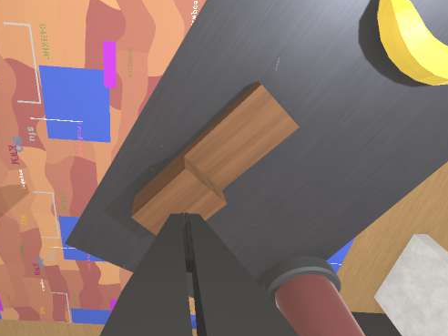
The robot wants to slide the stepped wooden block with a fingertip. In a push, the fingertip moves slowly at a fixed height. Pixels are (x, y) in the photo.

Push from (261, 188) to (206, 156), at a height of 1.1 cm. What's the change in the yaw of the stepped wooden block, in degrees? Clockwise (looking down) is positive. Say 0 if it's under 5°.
-29
